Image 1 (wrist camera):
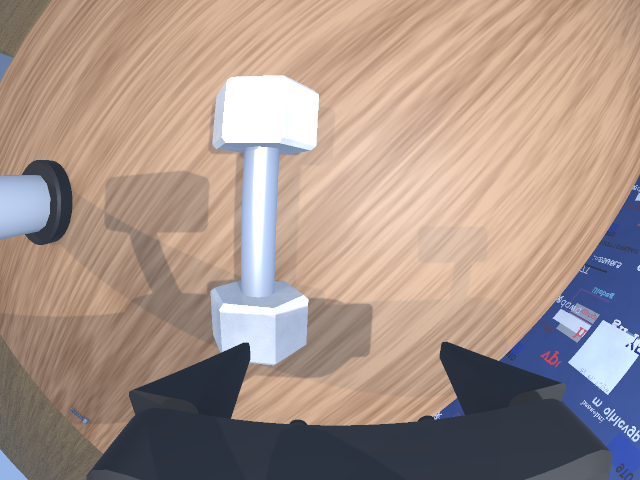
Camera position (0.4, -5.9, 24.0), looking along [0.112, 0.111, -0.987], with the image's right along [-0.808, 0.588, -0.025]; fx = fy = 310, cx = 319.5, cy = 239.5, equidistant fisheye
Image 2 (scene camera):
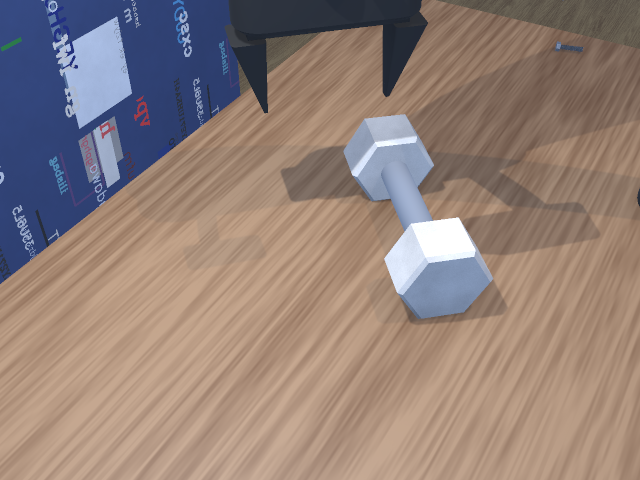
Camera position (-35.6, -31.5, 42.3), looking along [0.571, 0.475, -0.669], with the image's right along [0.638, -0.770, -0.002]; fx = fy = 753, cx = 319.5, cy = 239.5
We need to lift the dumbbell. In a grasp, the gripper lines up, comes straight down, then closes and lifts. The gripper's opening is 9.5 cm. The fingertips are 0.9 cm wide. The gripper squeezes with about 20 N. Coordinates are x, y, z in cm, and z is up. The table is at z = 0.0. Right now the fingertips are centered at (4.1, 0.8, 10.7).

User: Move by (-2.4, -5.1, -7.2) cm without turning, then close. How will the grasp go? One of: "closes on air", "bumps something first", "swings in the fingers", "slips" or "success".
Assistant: bumps something first

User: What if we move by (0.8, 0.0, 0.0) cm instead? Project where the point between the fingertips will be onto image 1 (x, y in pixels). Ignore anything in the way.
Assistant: (332, 361)

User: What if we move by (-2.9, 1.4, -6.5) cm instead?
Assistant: (388, 298)

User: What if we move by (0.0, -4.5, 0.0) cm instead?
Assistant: (290, 281)

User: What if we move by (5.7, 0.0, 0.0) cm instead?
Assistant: (258, 403)
